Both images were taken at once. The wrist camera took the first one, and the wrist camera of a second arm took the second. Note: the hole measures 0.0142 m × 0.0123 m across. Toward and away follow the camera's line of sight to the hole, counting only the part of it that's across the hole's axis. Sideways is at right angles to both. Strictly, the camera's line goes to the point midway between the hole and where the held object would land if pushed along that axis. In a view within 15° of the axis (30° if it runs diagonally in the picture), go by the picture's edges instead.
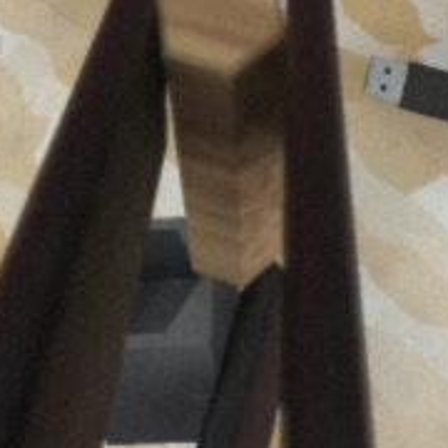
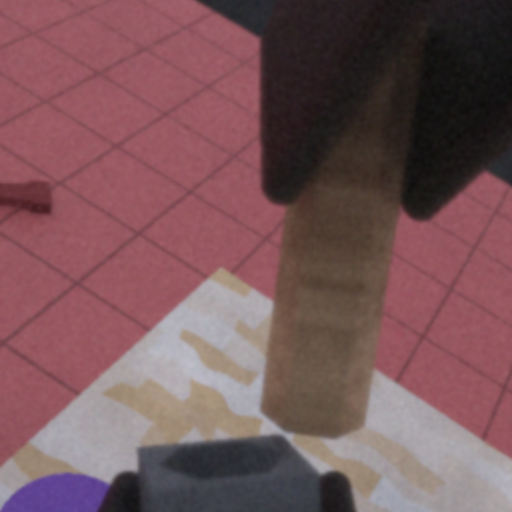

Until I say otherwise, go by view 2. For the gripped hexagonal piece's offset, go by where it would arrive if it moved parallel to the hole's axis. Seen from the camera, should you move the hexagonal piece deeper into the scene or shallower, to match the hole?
Shallower
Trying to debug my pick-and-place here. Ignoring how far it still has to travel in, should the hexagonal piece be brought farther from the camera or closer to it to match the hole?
Closer
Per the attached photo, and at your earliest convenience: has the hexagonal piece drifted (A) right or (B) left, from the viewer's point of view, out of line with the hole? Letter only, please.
A
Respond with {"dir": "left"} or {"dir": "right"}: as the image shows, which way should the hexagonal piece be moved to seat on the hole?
{"dir": "left"}
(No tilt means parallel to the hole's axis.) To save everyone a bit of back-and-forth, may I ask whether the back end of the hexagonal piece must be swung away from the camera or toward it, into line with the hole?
Away
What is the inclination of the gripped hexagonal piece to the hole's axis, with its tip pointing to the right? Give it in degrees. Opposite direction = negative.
-8
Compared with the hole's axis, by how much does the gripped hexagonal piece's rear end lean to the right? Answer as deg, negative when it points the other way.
8
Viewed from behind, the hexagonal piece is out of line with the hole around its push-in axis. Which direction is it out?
Clockwise
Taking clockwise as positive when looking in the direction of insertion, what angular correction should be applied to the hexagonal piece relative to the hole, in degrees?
-18°
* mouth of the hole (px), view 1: (141, 280)
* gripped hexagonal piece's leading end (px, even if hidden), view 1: (234, 236)
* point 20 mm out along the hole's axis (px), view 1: (102, 182)
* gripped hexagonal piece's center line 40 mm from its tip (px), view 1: (222, 41)
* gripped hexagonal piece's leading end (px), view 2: (311, 422)
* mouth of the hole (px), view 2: (222, 459)
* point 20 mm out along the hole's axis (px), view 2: (217, 273)
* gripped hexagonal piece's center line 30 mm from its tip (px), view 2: (349, 156)
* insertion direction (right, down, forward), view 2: [0.02, 0.99, 0.15]
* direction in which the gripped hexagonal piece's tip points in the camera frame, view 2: [-0.13, 0.97, 0.21]
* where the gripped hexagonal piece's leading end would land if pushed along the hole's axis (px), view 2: (311, 441)
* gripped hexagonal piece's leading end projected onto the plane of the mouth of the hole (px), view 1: (237, 246)
